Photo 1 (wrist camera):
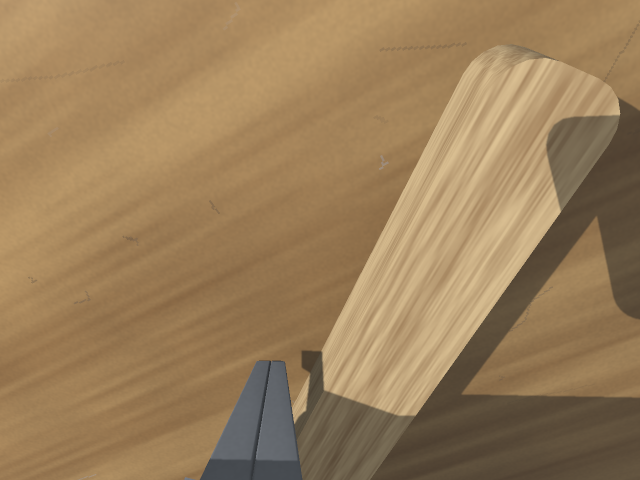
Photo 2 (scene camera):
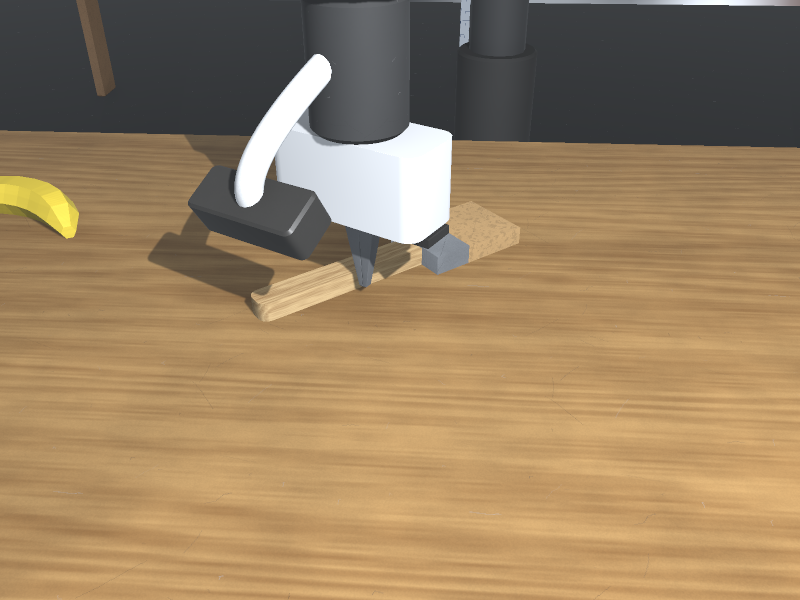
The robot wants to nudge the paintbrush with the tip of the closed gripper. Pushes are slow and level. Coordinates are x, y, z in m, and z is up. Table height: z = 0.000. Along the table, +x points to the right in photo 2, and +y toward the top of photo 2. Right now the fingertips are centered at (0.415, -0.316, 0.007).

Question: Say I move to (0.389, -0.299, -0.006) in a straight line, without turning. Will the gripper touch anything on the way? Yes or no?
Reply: Yes
